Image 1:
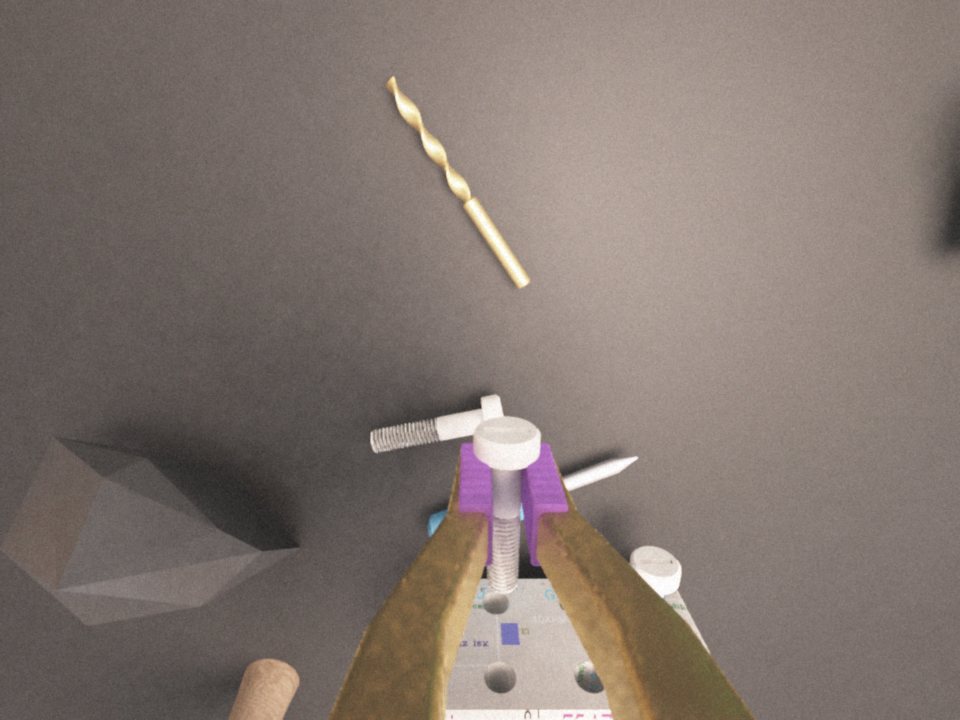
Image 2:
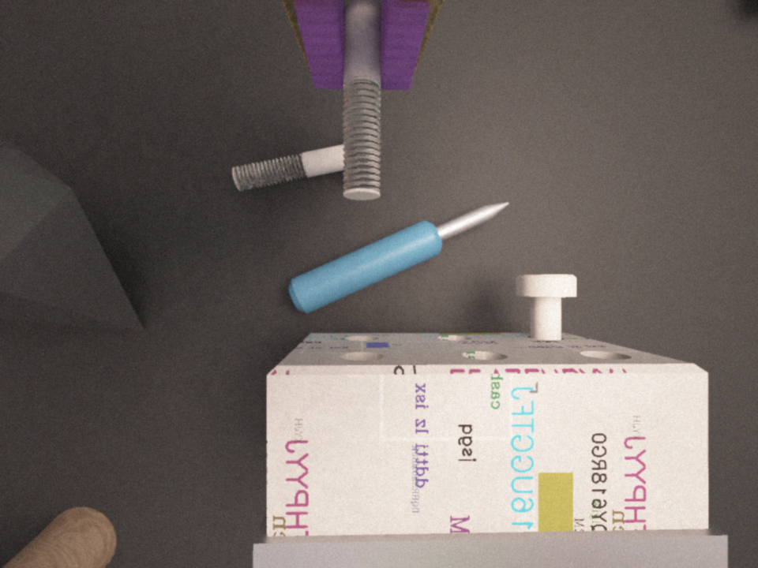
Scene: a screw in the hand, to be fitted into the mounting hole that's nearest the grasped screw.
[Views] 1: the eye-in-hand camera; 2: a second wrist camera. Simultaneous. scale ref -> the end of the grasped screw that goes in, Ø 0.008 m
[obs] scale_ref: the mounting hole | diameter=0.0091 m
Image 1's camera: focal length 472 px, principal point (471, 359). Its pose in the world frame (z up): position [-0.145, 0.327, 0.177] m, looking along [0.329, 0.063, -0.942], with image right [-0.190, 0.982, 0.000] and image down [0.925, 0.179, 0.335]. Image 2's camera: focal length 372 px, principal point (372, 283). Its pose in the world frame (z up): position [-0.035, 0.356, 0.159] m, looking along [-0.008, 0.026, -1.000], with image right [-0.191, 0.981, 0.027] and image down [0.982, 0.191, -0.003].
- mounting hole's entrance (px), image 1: (500, 677)
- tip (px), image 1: (502, 582)
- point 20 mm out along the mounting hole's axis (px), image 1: (501, 623)
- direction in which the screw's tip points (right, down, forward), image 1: [0.00, 0.94, 0.33]
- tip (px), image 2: (361, 196)
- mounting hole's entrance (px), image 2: (361, 356)
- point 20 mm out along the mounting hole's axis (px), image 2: (362, 258)
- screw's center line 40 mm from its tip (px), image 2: (362, 4)
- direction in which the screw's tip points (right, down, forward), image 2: [0.00, 1.00, -0.01]
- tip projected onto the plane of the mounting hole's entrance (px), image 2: (361, 355)
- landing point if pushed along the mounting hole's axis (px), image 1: (499, 673)
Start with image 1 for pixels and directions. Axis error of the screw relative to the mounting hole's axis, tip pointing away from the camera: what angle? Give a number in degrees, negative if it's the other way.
0
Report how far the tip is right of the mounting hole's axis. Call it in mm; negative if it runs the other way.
0
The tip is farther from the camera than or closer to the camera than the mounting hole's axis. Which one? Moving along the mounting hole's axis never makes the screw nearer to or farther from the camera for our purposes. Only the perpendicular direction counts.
farther
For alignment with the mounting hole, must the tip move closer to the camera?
yes
